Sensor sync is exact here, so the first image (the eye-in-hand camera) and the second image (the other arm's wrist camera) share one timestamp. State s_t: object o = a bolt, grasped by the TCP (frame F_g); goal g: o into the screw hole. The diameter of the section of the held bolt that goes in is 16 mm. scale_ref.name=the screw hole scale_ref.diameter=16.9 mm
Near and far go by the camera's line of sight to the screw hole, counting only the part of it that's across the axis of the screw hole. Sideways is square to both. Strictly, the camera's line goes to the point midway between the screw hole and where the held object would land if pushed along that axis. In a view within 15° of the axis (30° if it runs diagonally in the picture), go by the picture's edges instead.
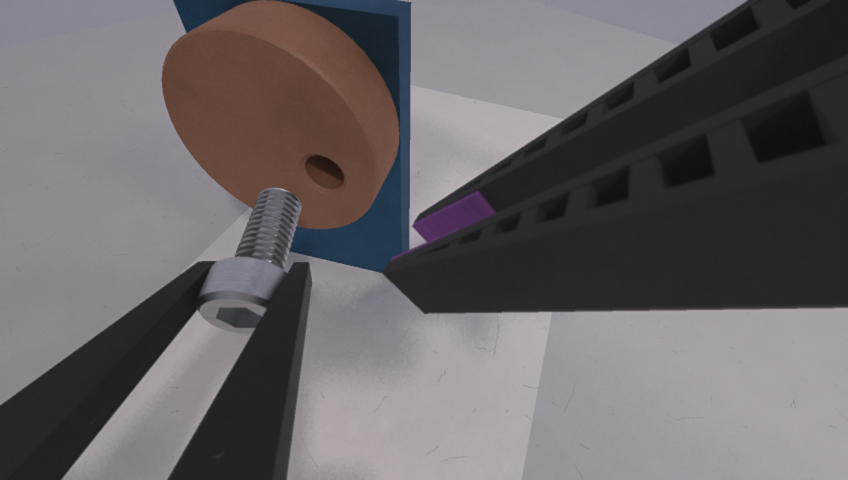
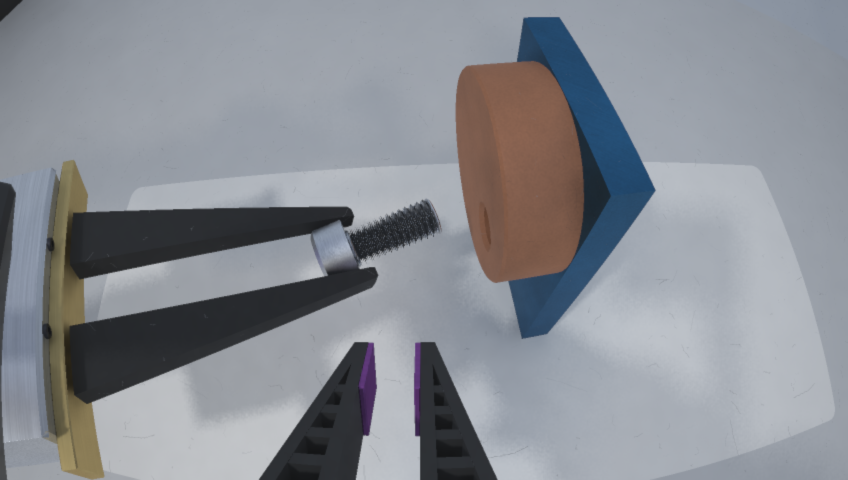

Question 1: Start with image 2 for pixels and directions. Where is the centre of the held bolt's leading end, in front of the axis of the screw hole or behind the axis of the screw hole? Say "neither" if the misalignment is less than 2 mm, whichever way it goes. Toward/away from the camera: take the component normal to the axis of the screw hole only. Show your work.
Image 2: tip at (434, 215), screw hole at (484, 226)
Image 1: tip at (280, 201), screw hole at (322, 175)
Let g be the gap along the axis, d the offset away from image 2's camera, and s the offset downward in image 2
s ≈ -7.0 mm
In image 2 it looks 19.4 mm out along the axis: 0.98 g + 0.18 d = 19.4
In image 1 it looks 17.1 mm out along the axis: 0.74 g + 0.67 d - 0.06 s = 17.1
Solving: g = 19.1 mm, d = 3.8 mm
Final answer: behind
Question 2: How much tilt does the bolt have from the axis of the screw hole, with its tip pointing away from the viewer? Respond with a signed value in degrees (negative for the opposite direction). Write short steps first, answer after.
If it were straight, the bolt would be seen about 86° from end-on
It's seen about 80° from end-on
Its rear end leans 86 - 80 = 6° toward the viewer, so its tip points away from the viewer
Final answer: +6
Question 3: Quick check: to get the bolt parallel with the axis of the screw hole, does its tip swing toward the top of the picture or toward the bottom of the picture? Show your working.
Tip at (434, 215)
30 mm back along its center line: (364, 243)
If it were straight, that would be at (360, 226)
The difference has a component of 17.9 px toward the bottom of the picture
At about 2.52 px/mm, that's 17.9 / 2.52 = 7.1 mm
Its rear end leans asin(7.1 / 30) = 14° that way, so its tip points toward the top of the picture
Final answer: down
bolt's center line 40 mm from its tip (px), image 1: (249, 293)
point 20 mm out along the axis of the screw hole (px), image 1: (299, 208)
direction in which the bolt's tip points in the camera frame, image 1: [-0.01, -0.78, 0.63]
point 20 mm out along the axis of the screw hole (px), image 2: (434, 233)
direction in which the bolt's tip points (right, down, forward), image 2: [0.92, -0.37, 0.14]
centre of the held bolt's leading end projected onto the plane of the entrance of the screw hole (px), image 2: (480, 209)
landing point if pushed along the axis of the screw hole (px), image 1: (304, 171)
